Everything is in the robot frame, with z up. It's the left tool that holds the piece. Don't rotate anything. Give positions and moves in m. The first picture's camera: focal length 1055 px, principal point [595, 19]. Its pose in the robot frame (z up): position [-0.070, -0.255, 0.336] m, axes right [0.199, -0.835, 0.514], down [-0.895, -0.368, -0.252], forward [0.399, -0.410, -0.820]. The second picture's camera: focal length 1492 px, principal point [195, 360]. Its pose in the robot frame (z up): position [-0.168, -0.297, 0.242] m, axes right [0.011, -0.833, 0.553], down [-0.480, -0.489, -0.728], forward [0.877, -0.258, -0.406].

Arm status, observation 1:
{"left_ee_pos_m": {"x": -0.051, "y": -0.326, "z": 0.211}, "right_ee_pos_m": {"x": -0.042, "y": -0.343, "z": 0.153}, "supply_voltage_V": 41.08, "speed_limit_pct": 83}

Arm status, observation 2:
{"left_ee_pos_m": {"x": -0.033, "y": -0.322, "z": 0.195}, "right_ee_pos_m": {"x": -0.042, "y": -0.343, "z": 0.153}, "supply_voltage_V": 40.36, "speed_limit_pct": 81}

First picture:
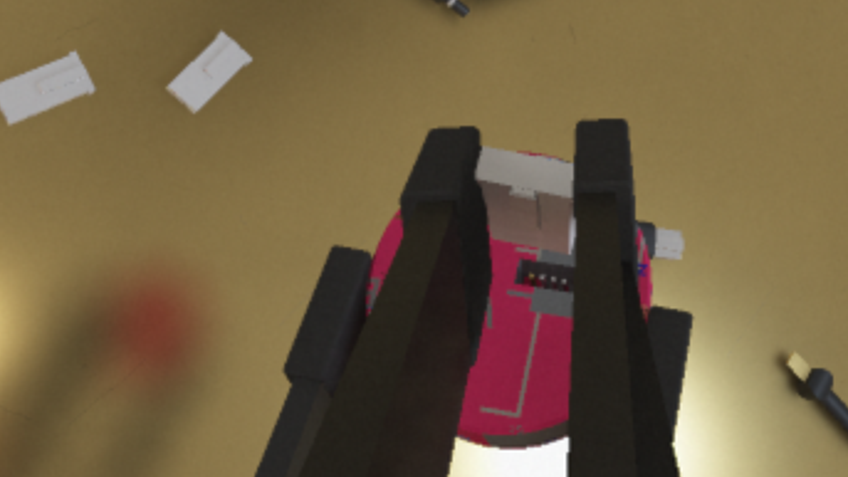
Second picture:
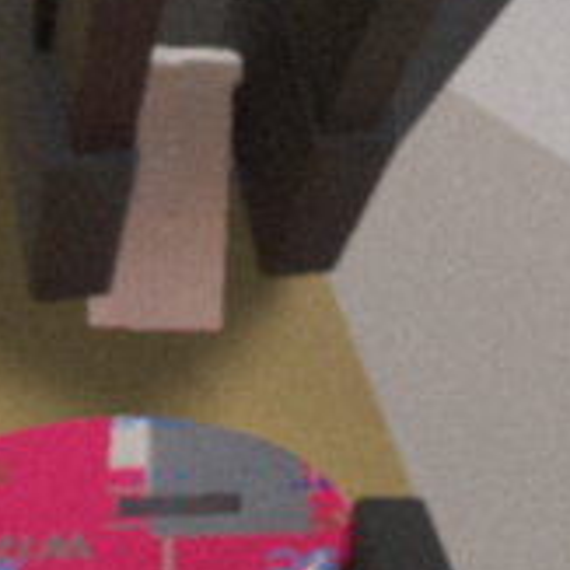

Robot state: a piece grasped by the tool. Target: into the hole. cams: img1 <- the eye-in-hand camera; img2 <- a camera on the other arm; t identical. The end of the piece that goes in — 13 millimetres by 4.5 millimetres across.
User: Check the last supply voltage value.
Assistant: 40.36 V
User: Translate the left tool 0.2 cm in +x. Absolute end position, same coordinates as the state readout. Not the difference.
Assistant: {"x": -0.031, "y": -0.322, "z": 0.195}
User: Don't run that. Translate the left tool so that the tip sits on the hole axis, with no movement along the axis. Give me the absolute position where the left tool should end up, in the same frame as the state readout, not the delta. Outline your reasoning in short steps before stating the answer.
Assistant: Now at {"x": -0.033, "y": -0.322, "z": 0.195}
Move by {"x": 0.000, "y": -0.001, "z": 0.001}
x: -0.033 + 0.000 = -0.033
y: -0.322 - 0.001 = -0.323
z: 0.195 + 0.001 = 0.196
Final answer: {"x": -0.033, "y": -0.323, "z": 0.196}
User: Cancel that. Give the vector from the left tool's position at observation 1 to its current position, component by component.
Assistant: {"x": 0.018, "y": 0.004, "z": -0.016}
